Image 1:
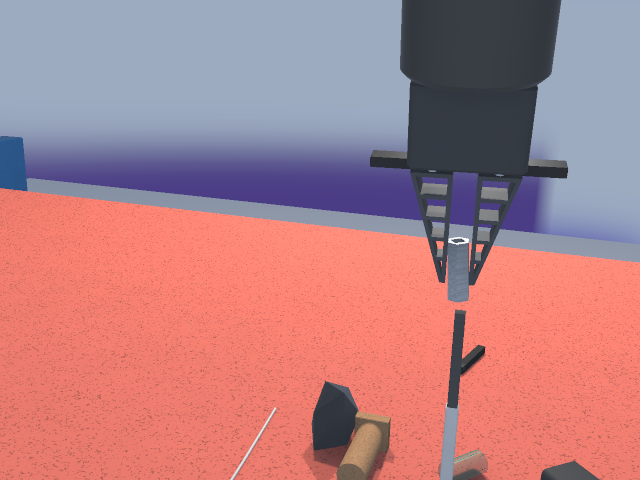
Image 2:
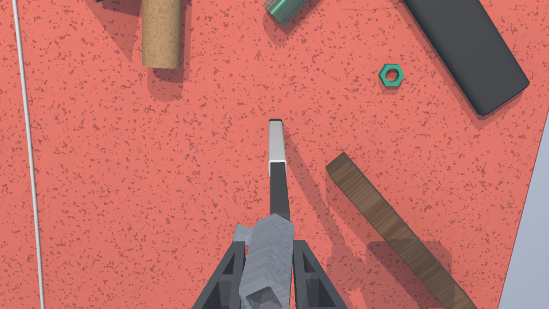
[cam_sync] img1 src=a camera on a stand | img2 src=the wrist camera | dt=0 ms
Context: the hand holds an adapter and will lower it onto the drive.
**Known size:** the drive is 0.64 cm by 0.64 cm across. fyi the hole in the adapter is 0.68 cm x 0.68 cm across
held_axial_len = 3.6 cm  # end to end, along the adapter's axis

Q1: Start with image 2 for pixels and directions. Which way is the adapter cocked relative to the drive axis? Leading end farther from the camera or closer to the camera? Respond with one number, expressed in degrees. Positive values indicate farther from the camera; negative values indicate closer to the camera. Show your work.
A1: Leading end at [274, 233]
30 mm back along its center line: [266, 288]
If it were straight, that would be at [275, 281]
The difference has a component of 6.4 px farther from the camera
At about 3.68 px/mm, that's 6.4 / 3.68 = 1.7 mm
Its rear end leans asin(1.7 / 30) = 3° that way, so its leading end points closer to the camera
So: -3
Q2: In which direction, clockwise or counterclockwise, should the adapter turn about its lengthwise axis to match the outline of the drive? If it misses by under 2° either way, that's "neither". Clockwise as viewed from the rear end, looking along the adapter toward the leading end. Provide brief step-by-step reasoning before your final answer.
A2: Across its leading end, its midline runs from [256, 242] to [293, 224]
Matched to the drive, that would run from [253, 233] to [295, 233]
So it's rolled about 28° counterclockwise
So: Clockwise
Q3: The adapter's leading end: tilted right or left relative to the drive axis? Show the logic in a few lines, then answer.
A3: Leading end at [274, 233]
30 mm back along its center line: [266, 288]
If it were straight, that would be at [275, 281]
The difference has a component of 9.7 px left
At about 4.07 px/mm, that's 9.7 / 4.07 = 2.4 mm
Its rear end leans asin(2.4 / 30) = 5° that way, so its leading end points right
So: Right
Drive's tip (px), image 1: [460, 311]
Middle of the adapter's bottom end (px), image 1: [458, 298]
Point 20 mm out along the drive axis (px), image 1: [463, 279]
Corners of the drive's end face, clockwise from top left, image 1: [455, 309], [465, 310], [465, 314], [454, 313]
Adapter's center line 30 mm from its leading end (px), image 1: [458, 250]
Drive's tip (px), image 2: [280, 222]
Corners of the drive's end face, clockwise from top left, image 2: [270, 213], [290, 212], [290, 231], [270, 231]
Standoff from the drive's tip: 8.4 mm
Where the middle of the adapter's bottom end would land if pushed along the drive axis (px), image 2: [274, 222]
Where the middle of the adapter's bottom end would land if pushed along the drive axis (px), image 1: [457, 311]
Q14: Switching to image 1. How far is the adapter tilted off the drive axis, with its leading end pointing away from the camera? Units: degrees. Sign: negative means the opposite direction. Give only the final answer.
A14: 3
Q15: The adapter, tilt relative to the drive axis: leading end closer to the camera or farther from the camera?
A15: Farther
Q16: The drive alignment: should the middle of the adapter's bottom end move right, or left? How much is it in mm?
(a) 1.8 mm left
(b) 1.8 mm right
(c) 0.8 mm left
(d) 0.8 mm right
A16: b
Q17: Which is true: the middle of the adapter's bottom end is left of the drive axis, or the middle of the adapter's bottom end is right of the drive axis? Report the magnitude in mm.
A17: Left, 1.8 mm
